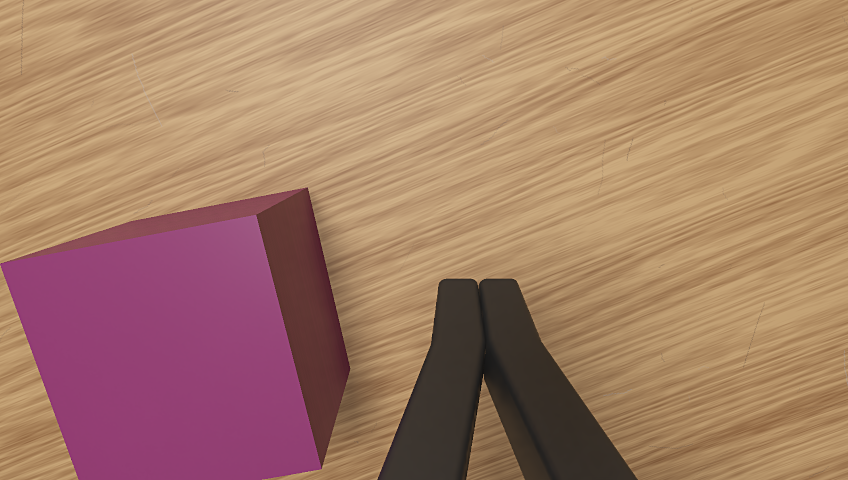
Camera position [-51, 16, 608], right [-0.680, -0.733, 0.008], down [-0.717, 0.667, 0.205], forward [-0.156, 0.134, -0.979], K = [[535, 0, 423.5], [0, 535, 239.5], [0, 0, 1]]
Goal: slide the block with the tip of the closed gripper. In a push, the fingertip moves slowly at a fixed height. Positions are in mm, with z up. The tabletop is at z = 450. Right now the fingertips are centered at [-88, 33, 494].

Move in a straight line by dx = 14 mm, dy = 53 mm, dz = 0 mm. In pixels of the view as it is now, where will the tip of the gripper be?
[263, 410]

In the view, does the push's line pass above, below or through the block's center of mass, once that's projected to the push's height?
Below it

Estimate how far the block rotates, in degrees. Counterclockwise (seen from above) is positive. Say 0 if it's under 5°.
-26

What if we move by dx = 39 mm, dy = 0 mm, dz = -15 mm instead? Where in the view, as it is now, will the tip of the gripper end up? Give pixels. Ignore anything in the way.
[362, 169]
